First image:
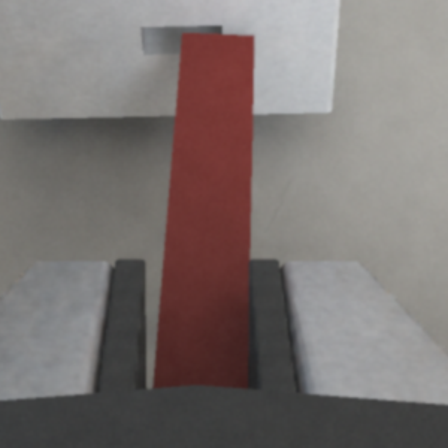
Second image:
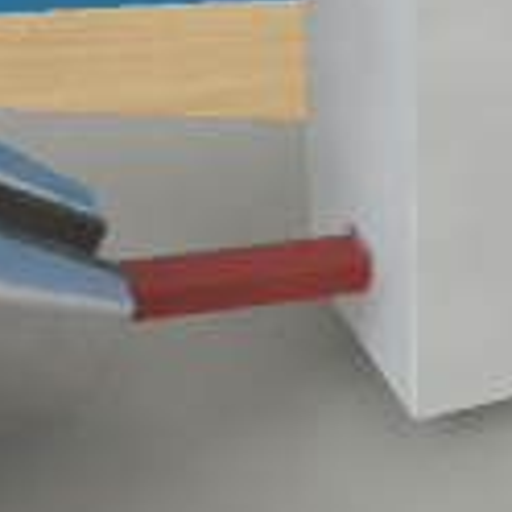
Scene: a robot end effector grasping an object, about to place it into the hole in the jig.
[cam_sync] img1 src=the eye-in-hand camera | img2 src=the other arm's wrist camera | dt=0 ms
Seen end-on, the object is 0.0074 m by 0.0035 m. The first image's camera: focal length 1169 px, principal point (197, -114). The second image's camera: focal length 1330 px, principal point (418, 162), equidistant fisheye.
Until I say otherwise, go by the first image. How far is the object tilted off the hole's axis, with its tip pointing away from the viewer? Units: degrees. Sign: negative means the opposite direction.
2
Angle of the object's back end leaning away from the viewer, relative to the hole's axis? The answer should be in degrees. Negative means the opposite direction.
-2
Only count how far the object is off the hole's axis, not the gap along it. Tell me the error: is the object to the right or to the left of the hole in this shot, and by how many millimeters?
To the right, 3.7 millimeters
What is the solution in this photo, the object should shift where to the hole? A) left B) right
A
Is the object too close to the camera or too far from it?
Too close
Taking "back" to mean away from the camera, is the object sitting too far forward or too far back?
too far forward
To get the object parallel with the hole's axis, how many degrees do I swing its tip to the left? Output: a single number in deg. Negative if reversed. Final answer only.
3
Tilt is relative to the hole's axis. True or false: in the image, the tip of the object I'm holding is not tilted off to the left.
True
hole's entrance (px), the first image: (182, 40)
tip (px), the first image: (218, 45)
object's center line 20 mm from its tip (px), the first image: (209, 216)
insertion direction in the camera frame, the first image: [0.00, -0.68, 0.73]
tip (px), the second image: (359, 261)
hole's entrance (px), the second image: (360, 251)
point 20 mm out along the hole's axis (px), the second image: (194, 282)
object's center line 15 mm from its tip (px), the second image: (230, 278)
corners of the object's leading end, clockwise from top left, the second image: (351, 233), (369, 264), (368, 291), (350, 259)
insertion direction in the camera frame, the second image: [0.93, -0.16, 0.34]
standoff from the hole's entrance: 1.4 mm
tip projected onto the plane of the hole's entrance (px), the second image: (371, 259)
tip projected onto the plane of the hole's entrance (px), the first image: (218, 34)
